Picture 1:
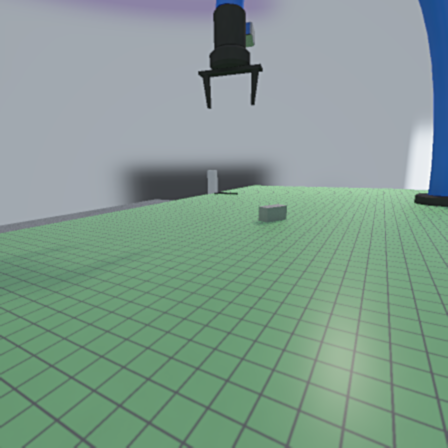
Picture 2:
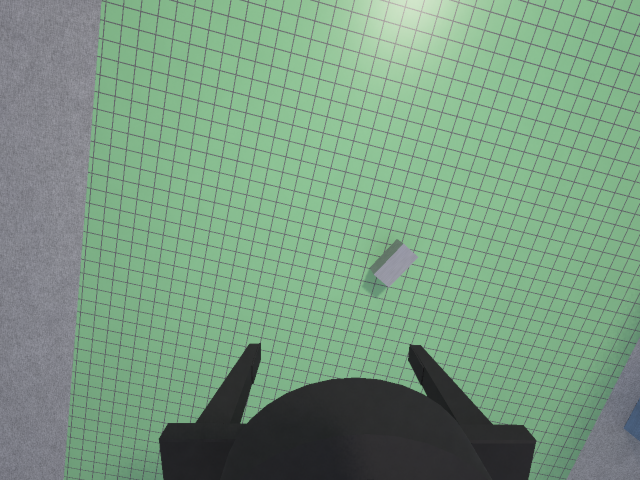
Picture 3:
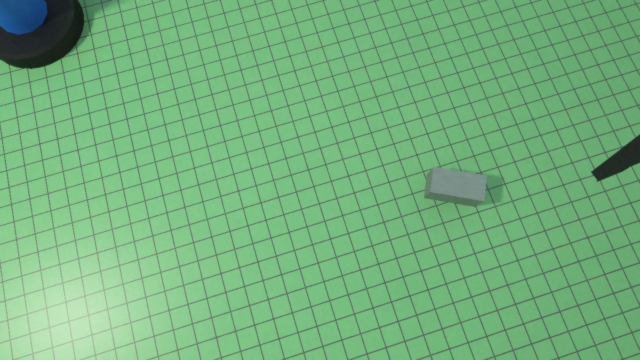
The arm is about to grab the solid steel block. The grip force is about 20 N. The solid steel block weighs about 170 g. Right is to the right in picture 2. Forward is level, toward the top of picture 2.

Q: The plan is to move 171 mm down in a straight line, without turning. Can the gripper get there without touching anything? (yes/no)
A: yes
